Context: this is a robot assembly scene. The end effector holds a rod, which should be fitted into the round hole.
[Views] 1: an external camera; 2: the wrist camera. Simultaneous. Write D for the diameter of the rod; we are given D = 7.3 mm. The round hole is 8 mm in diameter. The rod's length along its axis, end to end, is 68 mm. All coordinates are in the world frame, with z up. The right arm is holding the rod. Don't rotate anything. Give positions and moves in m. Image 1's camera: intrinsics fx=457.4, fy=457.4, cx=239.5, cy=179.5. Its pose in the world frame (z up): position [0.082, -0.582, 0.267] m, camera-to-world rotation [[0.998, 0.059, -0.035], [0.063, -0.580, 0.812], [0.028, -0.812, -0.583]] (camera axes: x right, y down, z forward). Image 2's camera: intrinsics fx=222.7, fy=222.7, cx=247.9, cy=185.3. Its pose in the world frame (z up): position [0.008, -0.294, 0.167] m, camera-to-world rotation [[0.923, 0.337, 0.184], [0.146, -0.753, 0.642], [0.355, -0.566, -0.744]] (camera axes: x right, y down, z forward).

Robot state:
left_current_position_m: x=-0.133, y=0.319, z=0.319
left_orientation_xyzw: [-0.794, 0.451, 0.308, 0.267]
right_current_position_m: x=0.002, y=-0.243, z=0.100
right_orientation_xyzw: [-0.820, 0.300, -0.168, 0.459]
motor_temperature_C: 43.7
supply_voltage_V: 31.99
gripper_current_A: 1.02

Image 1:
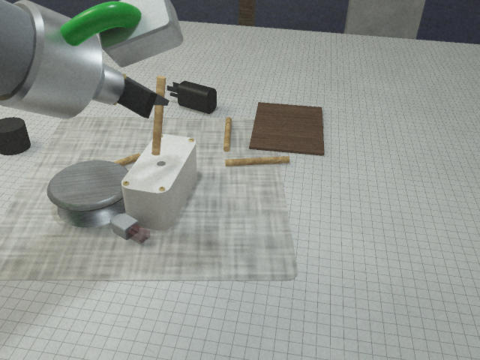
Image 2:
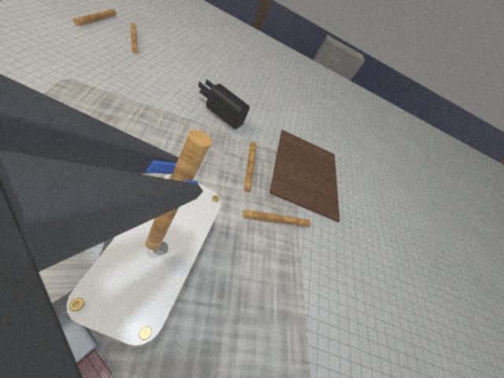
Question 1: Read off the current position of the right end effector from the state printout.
x=0.002, y=-0.243, z=0.100
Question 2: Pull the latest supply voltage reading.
31.99 V
